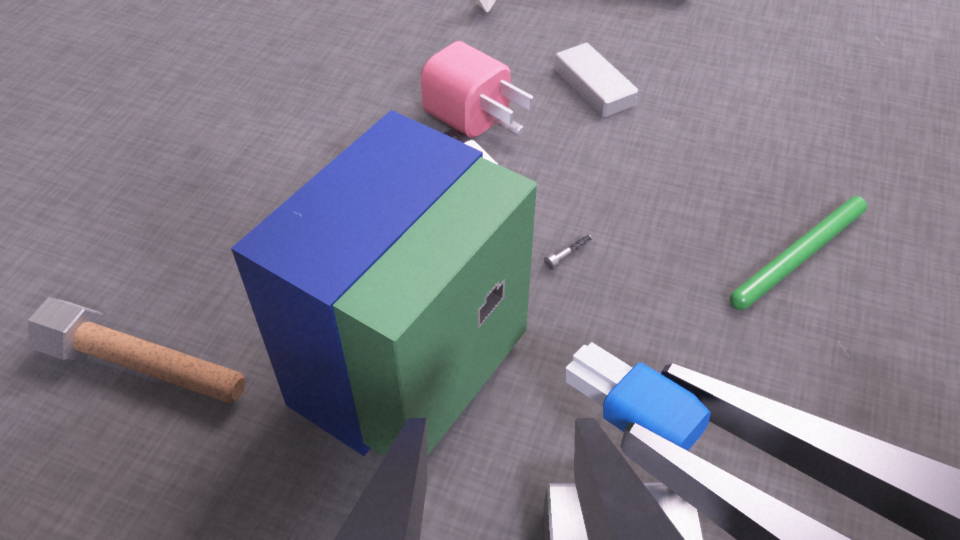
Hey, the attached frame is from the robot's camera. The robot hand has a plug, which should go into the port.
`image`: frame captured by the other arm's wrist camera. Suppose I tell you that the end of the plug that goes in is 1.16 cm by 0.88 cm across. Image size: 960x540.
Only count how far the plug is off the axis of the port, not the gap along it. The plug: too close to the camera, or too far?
Too far

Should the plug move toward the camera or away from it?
toward

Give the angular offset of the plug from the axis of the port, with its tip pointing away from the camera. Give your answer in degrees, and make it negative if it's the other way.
10

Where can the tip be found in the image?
(578, 361)

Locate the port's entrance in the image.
(491, 303)

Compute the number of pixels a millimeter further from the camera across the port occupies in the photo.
1.1

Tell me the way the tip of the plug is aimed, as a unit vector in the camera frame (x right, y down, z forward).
[-0.73, -0.45, 0.52]

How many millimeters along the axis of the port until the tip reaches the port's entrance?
29.9 mm

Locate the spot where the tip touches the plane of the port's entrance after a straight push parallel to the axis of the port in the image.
(490, 314)
